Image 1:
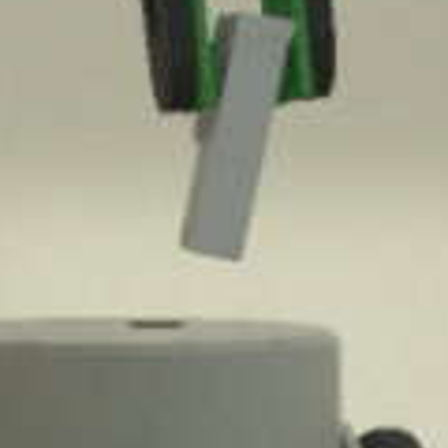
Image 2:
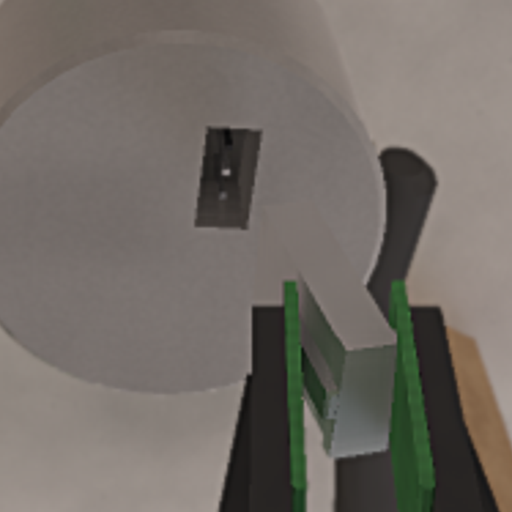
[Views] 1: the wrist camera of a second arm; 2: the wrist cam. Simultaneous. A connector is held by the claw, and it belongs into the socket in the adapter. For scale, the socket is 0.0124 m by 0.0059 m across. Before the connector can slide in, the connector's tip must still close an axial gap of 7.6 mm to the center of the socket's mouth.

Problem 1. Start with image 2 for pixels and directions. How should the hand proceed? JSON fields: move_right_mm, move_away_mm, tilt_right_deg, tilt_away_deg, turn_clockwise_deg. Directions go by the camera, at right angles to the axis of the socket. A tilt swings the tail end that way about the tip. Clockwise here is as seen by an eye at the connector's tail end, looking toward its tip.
{"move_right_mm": -4.1, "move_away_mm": -5.1, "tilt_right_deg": -11, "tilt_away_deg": -5, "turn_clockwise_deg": 3}

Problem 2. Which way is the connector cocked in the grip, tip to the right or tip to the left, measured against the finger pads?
left

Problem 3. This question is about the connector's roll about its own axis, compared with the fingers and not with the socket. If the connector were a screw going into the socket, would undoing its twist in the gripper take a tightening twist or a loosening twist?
It would take a loosening twist of 5 degrees.

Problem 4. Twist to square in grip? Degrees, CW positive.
-5°
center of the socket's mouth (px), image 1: (156, 324)
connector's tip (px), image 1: (208, 254)
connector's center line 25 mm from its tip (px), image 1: (257, 24)
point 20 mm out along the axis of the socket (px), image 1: (155, 140)
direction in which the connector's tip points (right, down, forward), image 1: [-0.21, 0.98, 0.00]
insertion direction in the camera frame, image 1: [0.00, 1.00, -0.02]
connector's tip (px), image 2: (280, 248)
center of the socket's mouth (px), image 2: (227, 179)
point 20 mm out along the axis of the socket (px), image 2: (246, 284)
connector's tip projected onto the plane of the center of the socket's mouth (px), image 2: (272, 210)
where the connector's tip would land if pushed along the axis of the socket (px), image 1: (208, 326)

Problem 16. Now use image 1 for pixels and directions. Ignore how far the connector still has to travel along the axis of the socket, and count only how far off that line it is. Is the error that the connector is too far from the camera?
No

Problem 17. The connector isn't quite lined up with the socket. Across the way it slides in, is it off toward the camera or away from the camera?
toward
